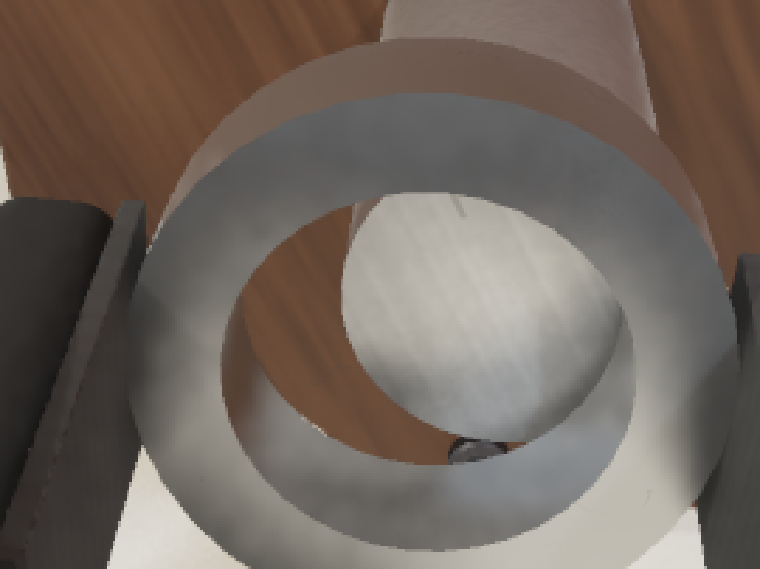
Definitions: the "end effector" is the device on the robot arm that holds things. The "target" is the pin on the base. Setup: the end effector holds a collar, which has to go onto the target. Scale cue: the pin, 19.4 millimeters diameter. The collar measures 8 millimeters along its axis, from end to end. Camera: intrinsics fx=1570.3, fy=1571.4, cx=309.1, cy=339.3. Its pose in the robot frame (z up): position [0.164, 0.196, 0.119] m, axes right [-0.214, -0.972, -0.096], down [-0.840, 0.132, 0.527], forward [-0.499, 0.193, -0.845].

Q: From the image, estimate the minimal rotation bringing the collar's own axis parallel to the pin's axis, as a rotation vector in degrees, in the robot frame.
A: [-1, -3, 0]

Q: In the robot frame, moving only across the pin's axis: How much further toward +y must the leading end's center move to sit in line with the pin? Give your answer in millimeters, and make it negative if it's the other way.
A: -4.5

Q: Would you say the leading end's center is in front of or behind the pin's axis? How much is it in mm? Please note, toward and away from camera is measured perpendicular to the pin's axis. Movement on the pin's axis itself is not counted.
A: in front, 0.2 mm

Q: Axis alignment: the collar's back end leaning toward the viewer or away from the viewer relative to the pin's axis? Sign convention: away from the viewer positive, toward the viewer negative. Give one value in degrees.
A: -3

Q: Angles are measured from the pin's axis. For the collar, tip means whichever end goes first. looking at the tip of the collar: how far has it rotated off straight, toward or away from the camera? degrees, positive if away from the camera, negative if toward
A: +3°

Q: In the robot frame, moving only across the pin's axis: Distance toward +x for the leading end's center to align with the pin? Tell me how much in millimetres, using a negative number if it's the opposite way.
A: -1.0

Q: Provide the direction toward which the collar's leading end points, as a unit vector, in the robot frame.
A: [-0.05, 0.01, -1.00]

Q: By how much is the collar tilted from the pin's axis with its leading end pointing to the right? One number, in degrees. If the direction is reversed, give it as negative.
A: 0

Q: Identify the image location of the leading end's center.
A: (430, 306)

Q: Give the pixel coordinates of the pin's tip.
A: (513, 302)

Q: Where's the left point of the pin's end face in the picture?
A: (341, 299)

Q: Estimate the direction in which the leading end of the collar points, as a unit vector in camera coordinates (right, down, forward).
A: [0.10, -0.48, 0.87]

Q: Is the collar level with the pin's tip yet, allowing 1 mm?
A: yes

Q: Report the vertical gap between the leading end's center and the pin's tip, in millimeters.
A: 0.9 mm

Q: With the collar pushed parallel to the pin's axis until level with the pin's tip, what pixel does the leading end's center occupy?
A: (431, 297)

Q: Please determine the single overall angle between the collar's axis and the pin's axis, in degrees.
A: 3°
